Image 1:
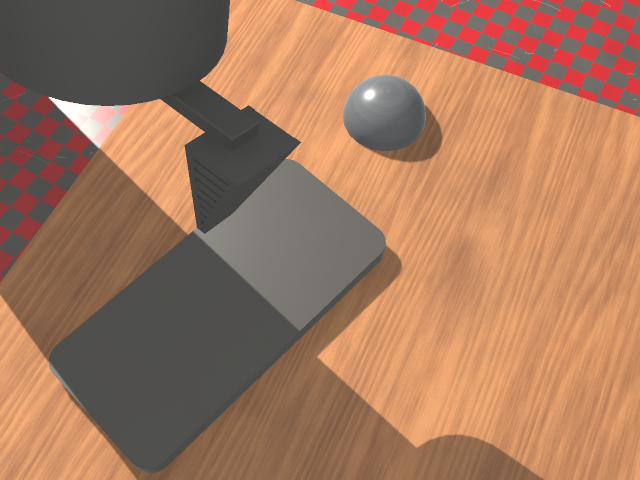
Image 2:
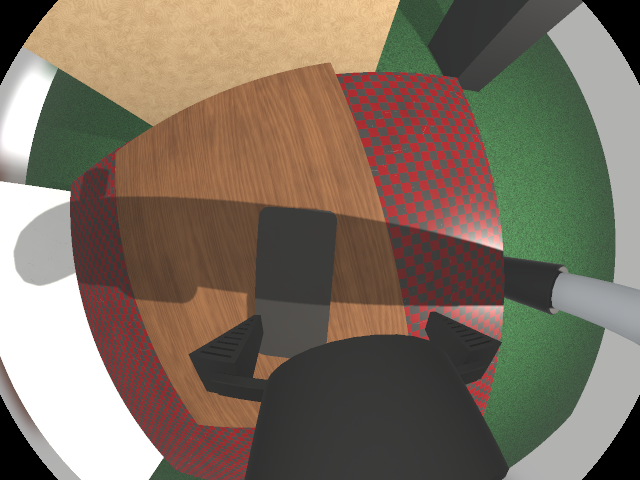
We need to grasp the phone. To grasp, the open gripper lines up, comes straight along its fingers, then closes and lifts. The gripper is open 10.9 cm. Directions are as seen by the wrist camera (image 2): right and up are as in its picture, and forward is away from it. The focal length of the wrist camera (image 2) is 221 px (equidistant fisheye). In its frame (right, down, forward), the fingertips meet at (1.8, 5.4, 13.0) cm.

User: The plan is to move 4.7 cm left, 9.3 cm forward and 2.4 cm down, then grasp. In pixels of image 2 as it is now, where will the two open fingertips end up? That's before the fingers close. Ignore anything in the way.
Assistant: (243, 310) and (344, 314)

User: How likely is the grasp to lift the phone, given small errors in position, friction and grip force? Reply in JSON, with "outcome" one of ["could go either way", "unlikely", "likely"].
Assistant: {"outcome": "likely"}

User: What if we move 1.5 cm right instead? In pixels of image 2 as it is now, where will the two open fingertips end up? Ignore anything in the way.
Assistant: (285, 325) and (445, 318)

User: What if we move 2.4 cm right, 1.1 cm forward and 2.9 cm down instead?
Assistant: (302, 357) and (442, 346)

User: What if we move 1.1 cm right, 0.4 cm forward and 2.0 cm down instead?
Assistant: (281, 350) and (434, 342)

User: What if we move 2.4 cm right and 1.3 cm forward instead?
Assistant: (301, 318) and (446, 311)

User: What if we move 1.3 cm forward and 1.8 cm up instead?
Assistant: (265, 292) and (421, 291)

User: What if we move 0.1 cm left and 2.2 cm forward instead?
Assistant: (268, 313) and (414, 311)

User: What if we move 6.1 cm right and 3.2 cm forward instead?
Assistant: (351, 310) and (468, 300)

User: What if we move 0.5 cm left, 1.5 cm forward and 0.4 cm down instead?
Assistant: (261, 320) and (411, 319)
